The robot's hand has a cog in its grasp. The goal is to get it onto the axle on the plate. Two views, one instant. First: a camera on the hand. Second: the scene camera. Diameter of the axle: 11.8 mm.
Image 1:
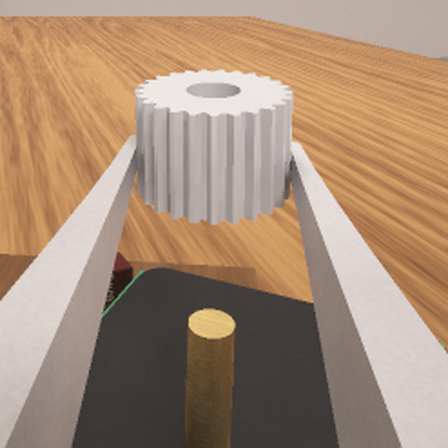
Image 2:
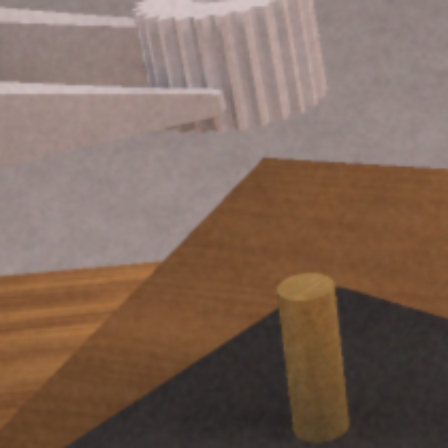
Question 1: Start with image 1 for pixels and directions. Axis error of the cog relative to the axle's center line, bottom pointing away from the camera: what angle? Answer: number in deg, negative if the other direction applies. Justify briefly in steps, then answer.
If it were straight, the cog would be seen about 68° from end-on
It's seen about 64° from end-on
Its back end leans 68 - 64 = 4° towards the camera, so its bottom points away from the camera
Answer: 4
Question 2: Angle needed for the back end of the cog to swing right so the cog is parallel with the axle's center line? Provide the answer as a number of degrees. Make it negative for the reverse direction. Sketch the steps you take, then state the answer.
Bottom at [213, 185]
20 mm back along its center line: [213, 101]
If it were straight, that would be at [216, 99]
The difference has a component of 2.6 px left
At about 4.45 px/mm, that's 2.6 / 4.45 = 0.6 mm
Its back end leans asin(0.6 / 20) = 2° that way, so its bottom points right
Answer: 2
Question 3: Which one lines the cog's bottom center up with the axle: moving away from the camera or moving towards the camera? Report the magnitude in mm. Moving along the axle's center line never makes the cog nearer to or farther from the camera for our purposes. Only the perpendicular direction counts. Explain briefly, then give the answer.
Image 1: bottom at [213, 185], axle at [211, 323]
Image 2: bottom at [241, 102], axle at [305, 286]
Let g be the gap along the axis, d the offset away from image 1's camera, and s the offset to the right in image 1
s ≈ -0.8 mm
In image 1 it looks 27.9 mm out along the axis: 0.84 g + 0.55 d = 27.9
In image 2 it looks -8.6 mm across the axis (right is positive): 0.9 d - 0.44 s = -8.6
Solving: g = 39.7 mm, d = -9.9 mm
Answer: 9.9 mm away
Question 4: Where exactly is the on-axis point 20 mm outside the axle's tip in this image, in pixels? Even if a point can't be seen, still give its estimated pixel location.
[214, 247]
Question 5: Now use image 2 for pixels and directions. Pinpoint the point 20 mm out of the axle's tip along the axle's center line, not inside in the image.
[295, 198]
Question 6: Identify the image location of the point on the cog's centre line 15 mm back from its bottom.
[228, 31]
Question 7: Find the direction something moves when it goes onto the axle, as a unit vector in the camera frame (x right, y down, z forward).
[0.09, 0.94, 0.34]
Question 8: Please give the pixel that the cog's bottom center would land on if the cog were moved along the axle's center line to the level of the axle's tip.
[262, 280]
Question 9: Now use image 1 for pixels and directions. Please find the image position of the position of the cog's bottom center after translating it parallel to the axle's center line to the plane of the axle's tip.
[207, 349]
